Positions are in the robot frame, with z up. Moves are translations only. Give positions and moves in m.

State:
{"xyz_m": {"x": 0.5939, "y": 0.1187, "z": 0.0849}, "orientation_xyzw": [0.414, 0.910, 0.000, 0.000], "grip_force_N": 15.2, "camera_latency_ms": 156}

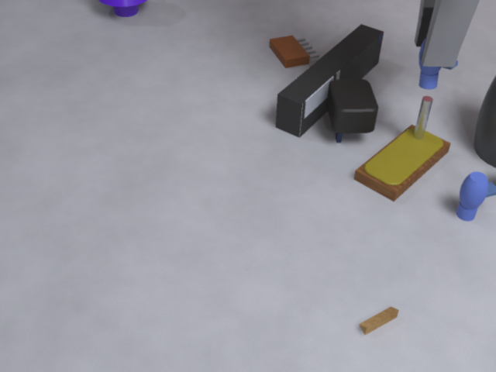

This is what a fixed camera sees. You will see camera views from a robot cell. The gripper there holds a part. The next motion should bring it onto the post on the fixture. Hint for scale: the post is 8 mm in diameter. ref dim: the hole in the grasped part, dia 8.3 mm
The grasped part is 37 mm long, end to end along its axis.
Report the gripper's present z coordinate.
0.0849

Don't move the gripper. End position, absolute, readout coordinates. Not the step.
{"x": 0.5939, "y": 0.1187, "z": 0.0849}
